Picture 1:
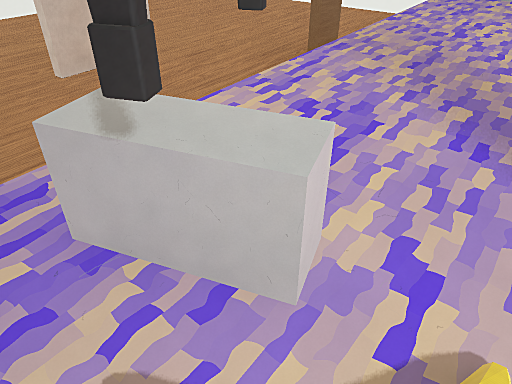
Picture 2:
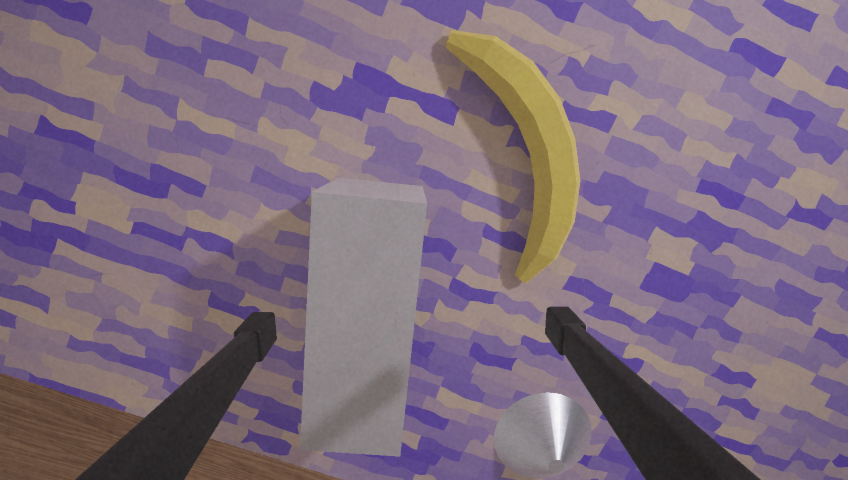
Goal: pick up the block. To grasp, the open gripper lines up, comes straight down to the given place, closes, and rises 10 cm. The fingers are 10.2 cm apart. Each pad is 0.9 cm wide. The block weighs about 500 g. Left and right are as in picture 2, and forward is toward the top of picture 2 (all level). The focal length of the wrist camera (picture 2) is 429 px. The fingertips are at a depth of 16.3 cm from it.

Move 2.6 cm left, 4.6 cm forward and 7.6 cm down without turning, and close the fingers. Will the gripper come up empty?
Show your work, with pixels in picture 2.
Open fingertips: (262, 182) and (457, 180)
Their height above the table: 4.7 cm
Way in: clear.
The fingers overlap it by 2.9 cm from their tips.
They meet a corner or a slope.
That's too steep for friction to hold.
Answer: Yes.
